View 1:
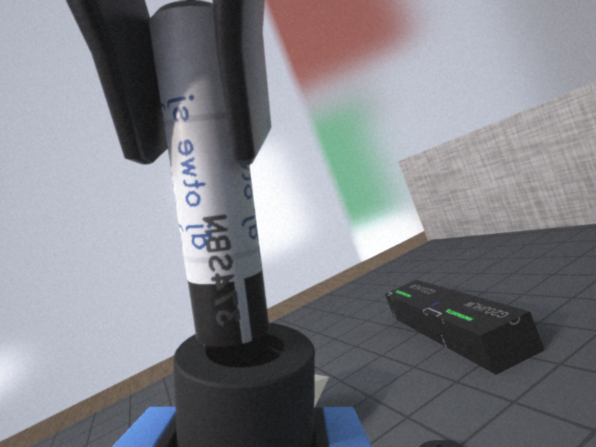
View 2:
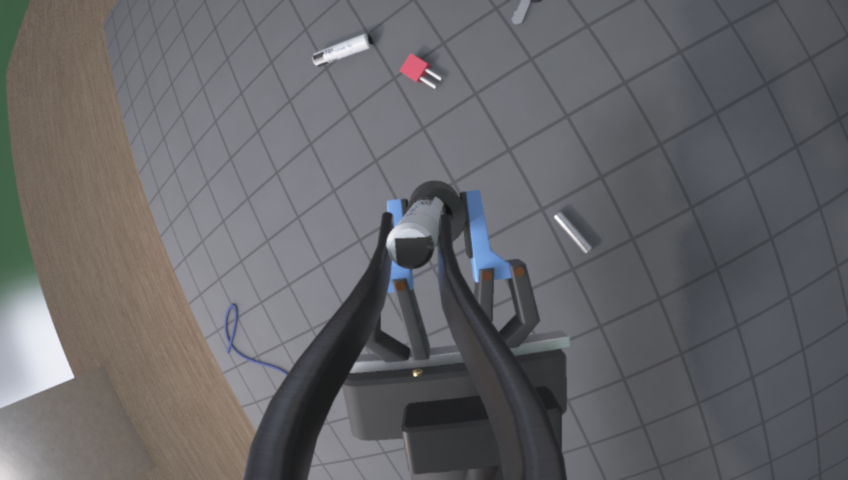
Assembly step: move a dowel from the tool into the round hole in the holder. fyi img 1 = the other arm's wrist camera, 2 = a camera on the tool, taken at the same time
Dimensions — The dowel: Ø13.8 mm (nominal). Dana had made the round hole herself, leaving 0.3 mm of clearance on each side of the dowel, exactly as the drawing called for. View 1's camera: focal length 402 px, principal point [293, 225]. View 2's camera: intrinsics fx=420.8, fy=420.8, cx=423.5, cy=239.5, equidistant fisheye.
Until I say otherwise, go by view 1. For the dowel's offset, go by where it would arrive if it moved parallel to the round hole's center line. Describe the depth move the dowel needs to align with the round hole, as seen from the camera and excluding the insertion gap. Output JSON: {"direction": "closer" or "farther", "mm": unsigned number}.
{"direction": "closer", "mm": 3.4}
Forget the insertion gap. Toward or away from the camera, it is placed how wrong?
Too far away from the camera
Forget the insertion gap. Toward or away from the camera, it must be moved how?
Toward the camera
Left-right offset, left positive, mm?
2.1 mm
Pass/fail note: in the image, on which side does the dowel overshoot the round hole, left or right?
Left
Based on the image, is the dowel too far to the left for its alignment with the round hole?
Yes
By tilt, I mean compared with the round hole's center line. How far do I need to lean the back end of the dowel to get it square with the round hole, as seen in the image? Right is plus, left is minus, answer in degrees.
6°
